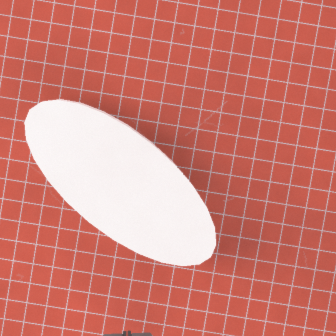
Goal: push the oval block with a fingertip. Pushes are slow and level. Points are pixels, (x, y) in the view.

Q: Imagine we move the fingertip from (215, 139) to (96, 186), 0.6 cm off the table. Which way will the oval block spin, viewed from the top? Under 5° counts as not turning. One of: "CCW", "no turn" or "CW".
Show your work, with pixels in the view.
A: In the view, it goes mostly left.
The center of mass is at (120, 180).
The push's line passes through the center of mass.
Pushing left, through the center of mass, slides it with almost no turn.
Answer: no turn
